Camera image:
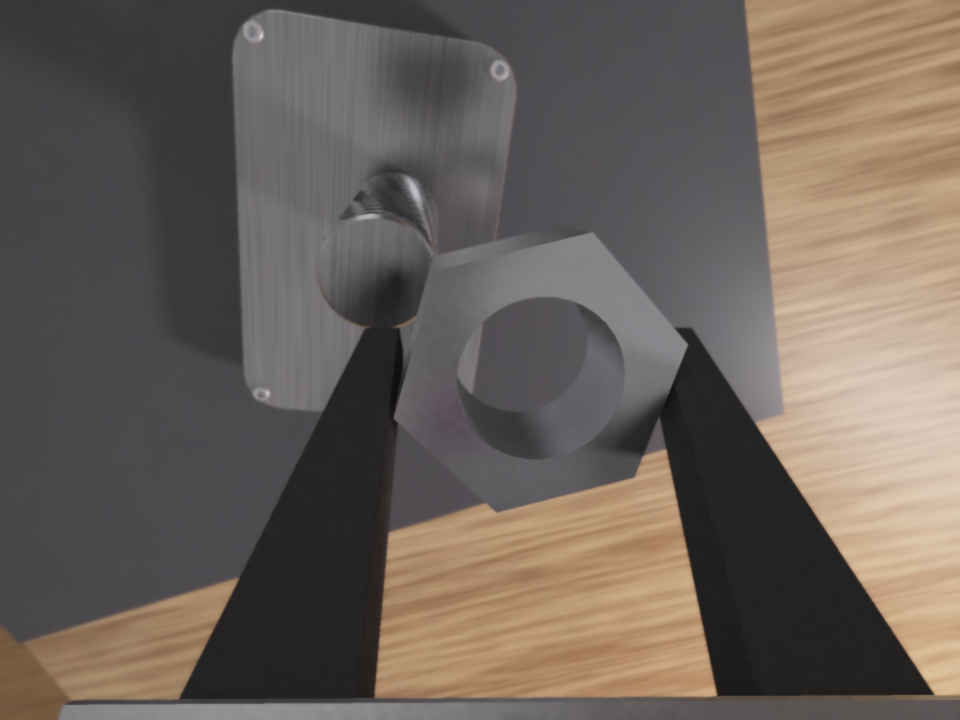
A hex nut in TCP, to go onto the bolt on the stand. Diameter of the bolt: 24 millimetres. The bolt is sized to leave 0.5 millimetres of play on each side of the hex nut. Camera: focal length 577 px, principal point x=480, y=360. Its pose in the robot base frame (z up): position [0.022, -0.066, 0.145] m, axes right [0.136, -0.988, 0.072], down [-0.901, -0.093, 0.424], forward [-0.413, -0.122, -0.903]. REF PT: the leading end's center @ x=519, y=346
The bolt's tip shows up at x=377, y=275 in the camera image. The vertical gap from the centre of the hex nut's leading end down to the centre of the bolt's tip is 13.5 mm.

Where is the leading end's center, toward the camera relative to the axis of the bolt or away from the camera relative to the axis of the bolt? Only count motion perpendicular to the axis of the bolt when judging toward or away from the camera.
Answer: away
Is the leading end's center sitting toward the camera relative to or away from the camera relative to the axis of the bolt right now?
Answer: away
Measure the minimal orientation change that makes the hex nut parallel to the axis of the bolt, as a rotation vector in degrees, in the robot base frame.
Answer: [0, -9, 0]
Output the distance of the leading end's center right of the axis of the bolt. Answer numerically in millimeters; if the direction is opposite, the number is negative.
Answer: 25.5
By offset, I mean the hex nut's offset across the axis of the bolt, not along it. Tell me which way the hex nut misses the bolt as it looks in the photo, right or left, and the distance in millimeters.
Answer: Right, 25.5 millimeters
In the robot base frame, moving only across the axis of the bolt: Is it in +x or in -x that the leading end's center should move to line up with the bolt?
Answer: +x
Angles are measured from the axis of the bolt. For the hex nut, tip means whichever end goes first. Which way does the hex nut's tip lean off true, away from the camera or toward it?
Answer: Away
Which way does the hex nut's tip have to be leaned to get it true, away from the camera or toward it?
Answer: Toward
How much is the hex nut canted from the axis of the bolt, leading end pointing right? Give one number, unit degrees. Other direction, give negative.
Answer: -1
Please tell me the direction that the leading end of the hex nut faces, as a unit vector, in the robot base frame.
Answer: [-0.16, 0.00, -0.99]
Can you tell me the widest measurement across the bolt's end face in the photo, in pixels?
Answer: 116
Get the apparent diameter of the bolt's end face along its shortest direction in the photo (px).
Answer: 108
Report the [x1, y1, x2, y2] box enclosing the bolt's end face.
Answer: [319, 218, 434, 328]
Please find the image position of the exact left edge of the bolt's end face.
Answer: x=319, y=278
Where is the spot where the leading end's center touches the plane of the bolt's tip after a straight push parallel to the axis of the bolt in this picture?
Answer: x=510, y=319
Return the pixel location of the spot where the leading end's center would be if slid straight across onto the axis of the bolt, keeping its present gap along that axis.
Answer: x=370, y=299
